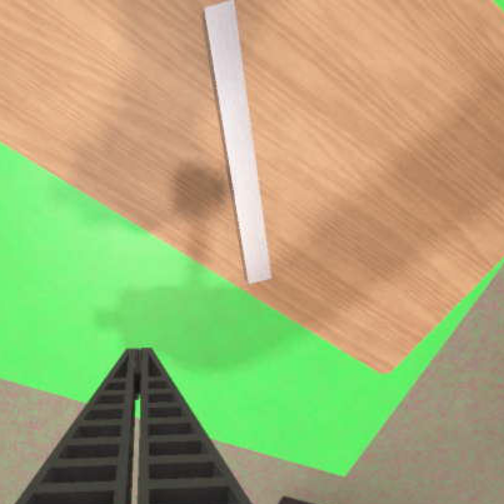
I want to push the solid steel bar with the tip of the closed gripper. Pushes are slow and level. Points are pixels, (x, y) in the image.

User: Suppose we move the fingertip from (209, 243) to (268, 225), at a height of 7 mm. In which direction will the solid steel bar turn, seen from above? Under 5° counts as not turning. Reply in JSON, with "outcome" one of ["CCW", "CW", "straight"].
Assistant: {"outcome": "CCW"}
